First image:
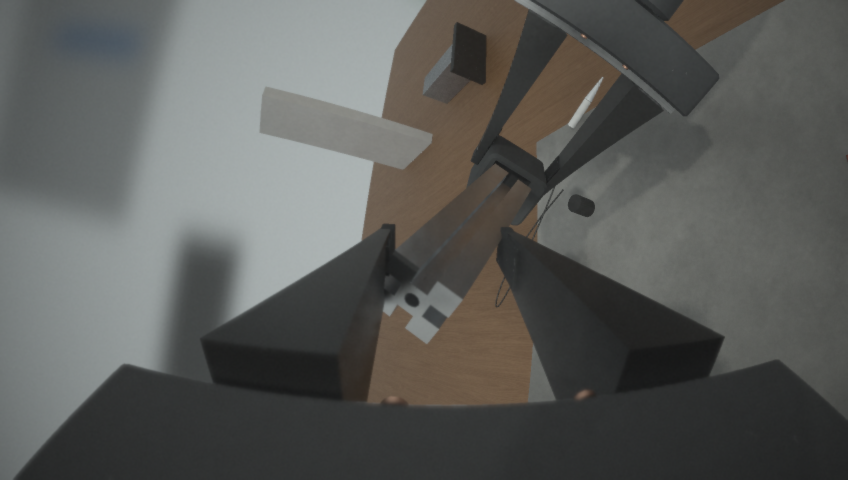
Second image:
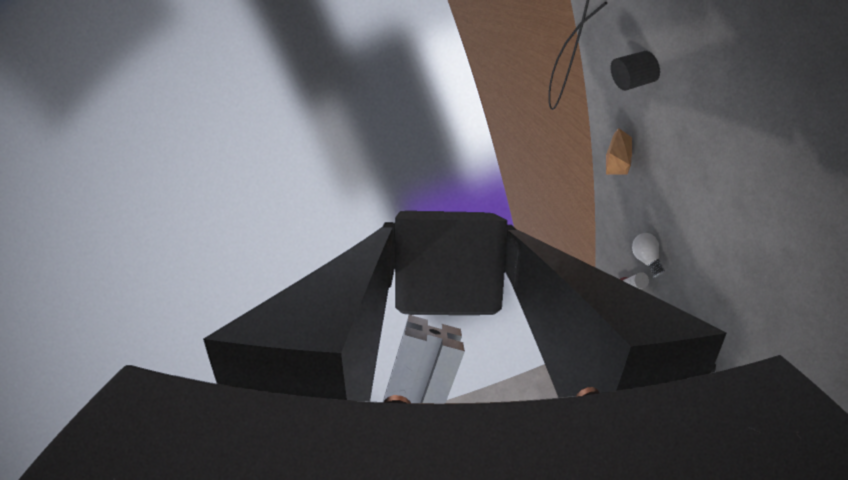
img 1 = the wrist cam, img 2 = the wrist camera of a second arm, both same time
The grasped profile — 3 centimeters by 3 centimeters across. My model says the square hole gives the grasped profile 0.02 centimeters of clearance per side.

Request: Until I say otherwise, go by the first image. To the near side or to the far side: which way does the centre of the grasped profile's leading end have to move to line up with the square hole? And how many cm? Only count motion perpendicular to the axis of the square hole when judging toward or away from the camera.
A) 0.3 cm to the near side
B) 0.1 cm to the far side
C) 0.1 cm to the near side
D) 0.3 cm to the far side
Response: D
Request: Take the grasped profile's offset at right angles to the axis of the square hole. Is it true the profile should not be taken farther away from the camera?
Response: No
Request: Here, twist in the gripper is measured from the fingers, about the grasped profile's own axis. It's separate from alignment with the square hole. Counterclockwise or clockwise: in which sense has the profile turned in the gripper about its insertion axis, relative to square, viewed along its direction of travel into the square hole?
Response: Clockwise
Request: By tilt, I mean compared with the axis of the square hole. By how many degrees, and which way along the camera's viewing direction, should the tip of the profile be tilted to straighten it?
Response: 9° toward the camera
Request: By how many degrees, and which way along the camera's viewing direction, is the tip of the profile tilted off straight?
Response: 9° away from the camera
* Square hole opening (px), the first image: [502, 186]
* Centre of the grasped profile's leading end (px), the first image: [502, 193]
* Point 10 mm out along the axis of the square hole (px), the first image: [502, 193]
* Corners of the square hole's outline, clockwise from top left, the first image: [495, 160], [531, 182], [508, 211], [474, 191]
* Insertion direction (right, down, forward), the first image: [0.21, -0.56, 0.80]
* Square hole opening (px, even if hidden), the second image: [437, 303]
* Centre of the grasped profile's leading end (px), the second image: [434, 331]
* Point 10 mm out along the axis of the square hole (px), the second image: [437, 321]
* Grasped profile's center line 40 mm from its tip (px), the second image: [413, 395]
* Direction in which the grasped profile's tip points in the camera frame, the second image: [0.28, -0.95, -0.13]
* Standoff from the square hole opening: 1.5 cm
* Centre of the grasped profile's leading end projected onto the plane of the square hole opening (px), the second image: [435, 304]
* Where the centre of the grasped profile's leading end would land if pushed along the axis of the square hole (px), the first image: [502, 183]
